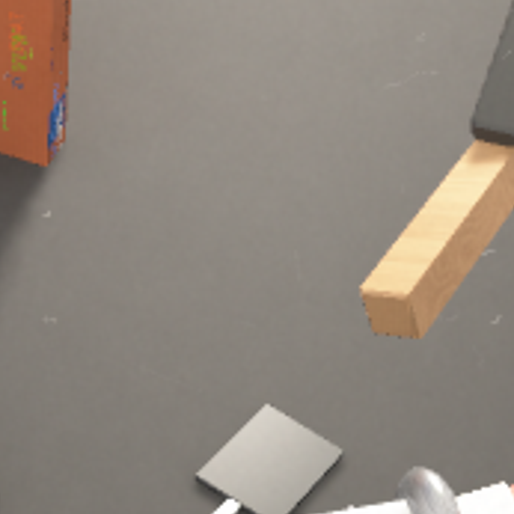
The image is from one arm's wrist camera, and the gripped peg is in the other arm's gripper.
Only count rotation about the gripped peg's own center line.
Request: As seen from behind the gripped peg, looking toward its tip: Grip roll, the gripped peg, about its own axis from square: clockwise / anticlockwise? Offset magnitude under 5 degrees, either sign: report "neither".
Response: clockwise

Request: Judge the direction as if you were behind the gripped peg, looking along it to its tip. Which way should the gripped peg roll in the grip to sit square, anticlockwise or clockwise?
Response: anticlockwise

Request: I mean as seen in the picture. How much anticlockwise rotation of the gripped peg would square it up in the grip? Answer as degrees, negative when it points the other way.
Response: -14.6

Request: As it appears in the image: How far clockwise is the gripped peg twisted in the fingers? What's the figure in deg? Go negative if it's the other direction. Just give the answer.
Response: -14.6
